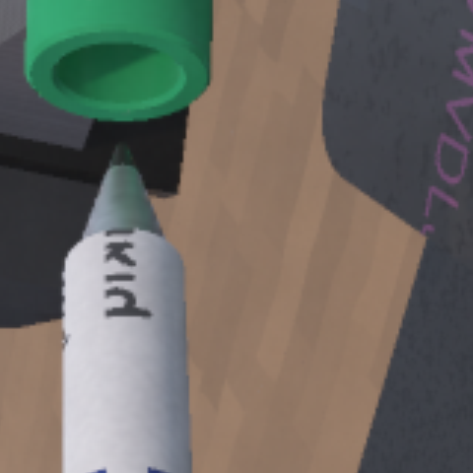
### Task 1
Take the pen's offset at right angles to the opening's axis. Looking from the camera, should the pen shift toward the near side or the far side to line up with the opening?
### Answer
Near side
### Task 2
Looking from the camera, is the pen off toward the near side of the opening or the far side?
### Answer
Far side
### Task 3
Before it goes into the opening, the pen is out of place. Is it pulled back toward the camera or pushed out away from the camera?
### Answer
Pushed out
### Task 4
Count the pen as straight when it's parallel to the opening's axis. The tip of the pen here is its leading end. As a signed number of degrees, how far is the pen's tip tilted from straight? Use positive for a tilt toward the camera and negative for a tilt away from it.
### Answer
-17°
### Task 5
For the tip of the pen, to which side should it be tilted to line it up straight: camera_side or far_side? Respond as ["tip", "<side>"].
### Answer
["tip", "camera_side"]
